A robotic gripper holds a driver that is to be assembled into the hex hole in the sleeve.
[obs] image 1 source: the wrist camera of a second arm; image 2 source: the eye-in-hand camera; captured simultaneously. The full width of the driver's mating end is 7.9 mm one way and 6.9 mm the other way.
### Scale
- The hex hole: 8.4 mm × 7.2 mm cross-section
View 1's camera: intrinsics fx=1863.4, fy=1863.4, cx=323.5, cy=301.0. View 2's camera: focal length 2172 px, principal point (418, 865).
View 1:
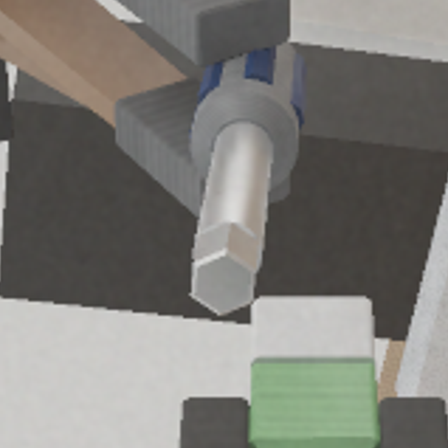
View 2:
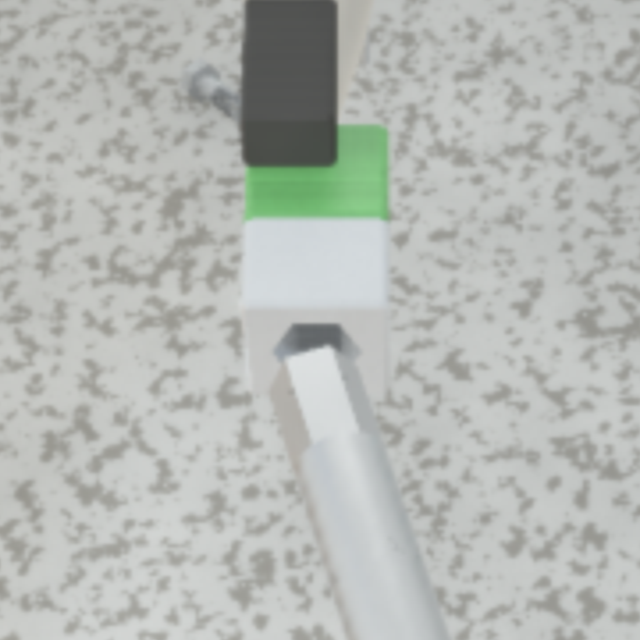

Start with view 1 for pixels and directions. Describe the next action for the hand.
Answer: Swing the driver's tail end 15° nearer to the camera, pivoting on its tip. Twist it 6° clockwise, as seen from its tail end. Move the driver 9.6 mm to the right. Then push it straight in.

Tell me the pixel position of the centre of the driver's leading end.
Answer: (223, 283)

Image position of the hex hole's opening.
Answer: (311, 347)

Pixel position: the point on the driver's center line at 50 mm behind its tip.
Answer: (242, 158)

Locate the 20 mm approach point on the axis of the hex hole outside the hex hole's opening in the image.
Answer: (310, 242)

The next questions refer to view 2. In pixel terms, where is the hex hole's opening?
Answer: (316, 352)

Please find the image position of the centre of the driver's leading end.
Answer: (311, 375)

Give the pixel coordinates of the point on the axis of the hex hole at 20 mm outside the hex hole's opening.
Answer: (314, 523)

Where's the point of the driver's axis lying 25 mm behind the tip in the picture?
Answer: (387, 606)

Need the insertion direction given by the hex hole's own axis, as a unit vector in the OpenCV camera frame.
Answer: [-0.01, -0.86, 0.50]

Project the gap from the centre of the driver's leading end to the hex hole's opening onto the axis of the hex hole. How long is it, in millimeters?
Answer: 11.8 mm

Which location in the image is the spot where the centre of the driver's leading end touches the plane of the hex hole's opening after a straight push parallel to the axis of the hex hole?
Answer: (313, 274)

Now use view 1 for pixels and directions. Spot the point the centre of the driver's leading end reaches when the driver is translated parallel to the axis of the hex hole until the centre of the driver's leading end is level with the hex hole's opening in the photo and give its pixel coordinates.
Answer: (219, 347)

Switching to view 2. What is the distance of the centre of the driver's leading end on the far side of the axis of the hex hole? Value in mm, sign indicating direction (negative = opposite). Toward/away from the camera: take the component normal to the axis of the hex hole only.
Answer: -9.6

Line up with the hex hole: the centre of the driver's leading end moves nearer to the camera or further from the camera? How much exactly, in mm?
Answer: Further, 9.6 mm

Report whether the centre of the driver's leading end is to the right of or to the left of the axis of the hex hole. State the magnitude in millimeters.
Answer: Left, 0.4 mm

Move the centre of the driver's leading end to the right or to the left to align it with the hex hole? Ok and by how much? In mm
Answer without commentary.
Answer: Right, 0.4 mm
